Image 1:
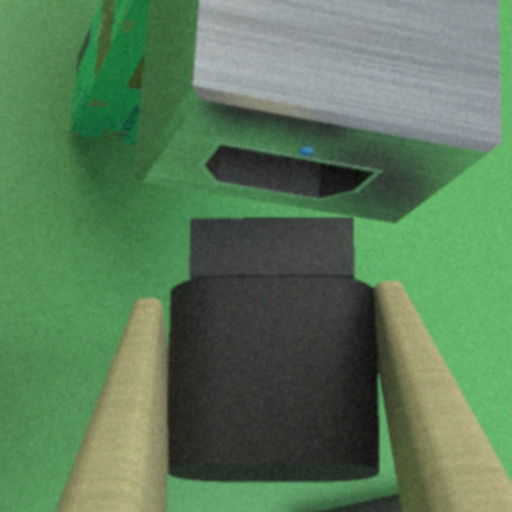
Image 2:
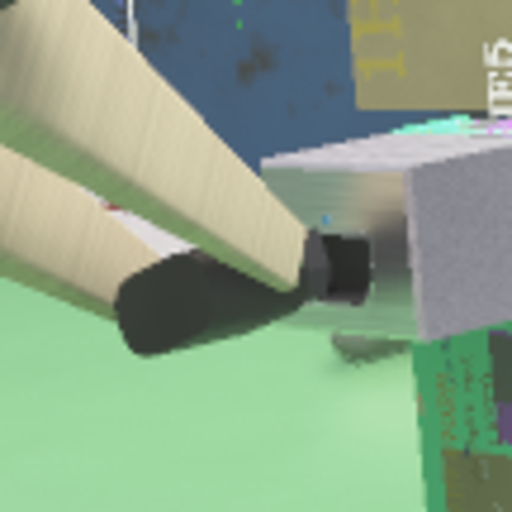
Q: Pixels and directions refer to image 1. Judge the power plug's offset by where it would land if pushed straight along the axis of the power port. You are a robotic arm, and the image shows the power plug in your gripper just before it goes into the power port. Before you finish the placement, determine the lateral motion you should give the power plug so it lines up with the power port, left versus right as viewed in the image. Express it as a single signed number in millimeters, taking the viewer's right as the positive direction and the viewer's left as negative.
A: +1.2 mm
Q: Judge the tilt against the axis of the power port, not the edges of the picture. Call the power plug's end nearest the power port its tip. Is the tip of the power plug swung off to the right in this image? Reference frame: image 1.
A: No.
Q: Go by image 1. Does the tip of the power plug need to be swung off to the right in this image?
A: Yes.
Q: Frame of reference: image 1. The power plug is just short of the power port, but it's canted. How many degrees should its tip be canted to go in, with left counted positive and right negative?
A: -3°
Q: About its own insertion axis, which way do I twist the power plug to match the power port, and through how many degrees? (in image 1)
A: Clockwise, through 20 degrees.
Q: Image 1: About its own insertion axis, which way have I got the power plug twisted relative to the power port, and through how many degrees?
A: Counterclockwise, through 20 degrees.
